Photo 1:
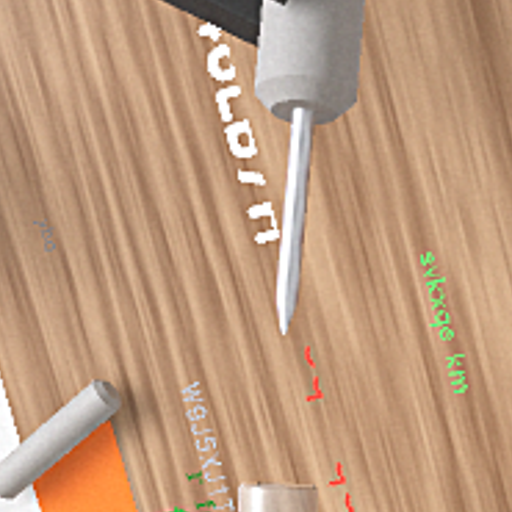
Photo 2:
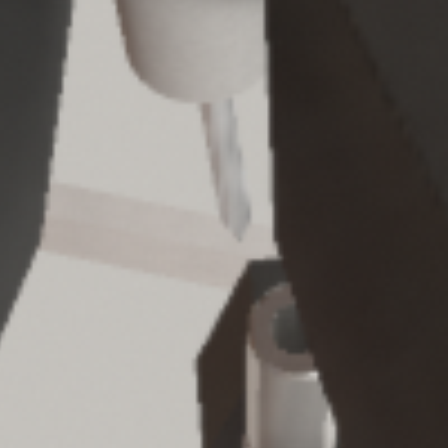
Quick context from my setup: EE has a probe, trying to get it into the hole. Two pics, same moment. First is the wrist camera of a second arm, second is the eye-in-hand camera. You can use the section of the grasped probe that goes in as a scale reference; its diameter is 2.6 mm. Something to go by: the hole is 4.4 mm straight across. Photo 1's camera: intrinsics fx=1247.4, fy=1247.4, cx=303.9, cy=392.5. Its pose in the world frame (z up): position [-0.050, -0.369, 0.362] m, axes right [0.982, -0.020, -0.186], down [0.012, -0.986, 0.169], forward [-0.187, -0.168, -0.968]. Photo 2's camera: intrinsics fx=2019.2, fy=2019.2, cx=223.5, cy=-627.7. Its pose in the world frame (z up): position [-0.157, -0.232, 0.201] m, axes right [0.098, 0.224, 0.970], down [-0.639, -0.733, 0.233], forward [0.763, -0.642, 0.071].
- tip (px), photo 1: (283, 335)
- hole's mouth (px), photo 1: (278, 484)
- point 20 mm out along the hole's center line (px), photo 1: (283, 293)
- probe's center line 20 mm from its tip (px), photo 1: (299, 159)
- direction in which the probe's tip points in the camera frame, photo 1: [-0.09, 0.99, -0.15]
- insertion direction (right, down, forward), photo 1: [-0.02, 1.00, -0.05]
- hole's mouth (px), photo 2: (296, 328)
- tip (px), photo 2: (240, 239)
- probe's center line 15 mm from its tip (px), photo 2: (221, 131)
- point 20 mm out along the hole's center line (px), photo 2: (303, 210)
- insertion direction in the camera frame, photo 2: [0.00, 0.77, 0.64]
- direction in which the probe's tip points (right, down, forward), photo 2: [0.10, 0.80, 0.59]
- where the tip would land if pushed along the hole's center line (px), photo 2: (238, 332)
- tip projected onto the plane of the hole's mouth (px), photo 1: (280, 483)

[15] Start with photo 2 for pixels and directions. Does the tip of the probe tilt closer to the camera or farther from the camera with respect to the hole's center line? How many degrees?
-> 2.9° closer

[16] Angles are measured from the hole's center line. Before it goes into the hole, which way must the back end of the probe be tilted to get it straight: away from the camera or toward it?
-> The back end must be tilted 2.9° toward the camera.

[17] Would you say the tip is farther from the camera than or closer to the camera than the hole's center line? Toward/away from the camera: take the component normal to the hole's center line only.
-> closer

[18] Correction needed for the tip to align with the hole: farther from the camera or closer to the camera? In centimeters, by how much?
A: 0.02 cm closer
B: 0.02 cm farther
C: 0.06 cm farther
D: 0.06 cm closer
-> C

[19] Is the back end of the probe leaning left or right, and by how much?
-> Left, 6.0°

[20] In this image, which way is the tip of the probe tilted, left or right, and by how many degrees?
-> Right, 6.0 degrees

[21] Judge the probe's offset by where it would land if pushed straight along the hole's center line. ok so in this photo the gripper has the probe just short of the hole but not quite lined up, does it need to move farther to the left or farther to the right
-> farther to the right

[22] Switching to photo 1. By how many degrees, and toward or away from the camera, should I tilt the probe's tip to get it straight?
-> 5.5 degrees, away from the camera.
